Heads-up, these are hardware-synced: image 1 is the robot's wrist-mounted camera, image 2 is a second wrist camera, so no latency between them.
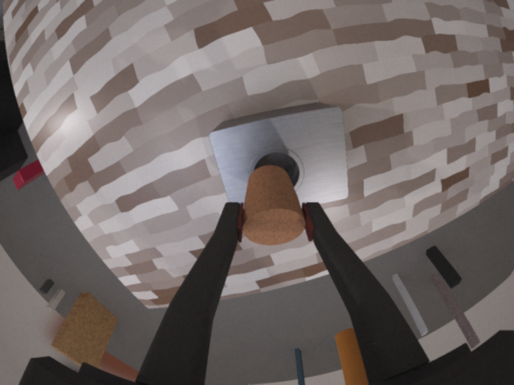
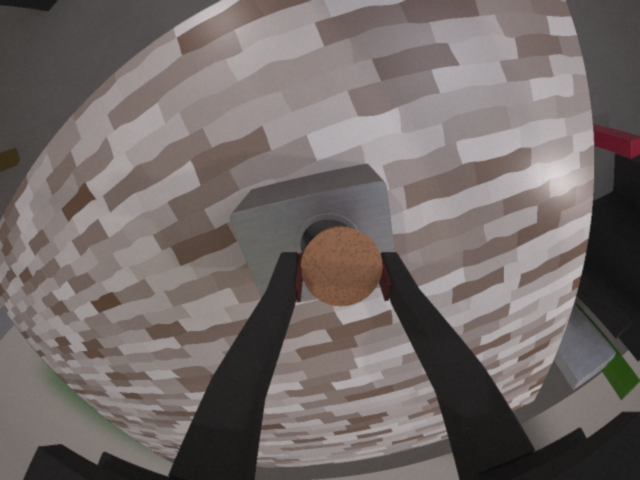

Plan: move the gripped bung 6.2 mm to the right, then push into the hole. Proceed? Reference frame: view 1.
No. Swing the gripped bung's back end 19° nearer to the camera, pivoting on its leading end. Then make that move, and push it straight in.

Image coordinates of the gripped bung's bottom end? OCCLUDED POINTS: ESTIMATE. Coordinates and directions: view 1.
(268, 181)

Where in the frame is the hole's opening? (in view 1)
(276, 174)

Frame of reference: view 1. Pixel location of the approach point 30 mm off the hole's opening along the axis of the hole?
(280, 193)

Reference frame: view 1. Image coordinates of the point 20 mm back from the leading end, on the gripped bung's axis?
(271, 203)

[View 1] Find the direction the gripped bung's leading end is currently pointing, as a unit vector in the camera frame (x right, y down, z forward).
[-0.04, -0.71, 0.70]

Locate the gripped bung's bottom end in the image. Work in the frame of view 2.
(339, 251)

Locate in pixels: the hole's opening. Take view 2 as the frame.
(328, 244)

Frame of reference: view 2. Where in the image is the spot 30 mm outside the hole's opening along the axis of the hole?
(329, 272)

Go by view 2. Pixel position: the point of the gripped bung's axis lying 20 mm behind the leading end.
(340, 258)

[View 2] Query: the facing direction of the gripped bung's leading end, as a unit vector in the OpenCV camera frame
[0.04, -0.14, 0.99]

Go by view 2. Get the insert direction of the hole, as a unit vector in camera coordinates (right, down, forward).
[0.00, -0.45, 0.89]

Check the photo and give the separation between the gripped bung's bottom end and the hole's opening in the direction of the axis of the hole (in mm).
10.2

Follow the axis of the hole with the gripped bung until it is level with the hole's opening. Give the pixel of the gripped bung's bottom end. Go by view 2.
(338, 243)

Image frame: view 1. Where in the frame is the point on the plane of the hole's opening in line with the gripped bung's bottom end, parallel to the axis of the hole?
(268, 175)

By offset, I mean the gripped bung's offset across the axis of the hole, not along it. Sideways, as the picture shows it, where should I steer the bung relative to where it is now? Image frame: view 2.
Further left
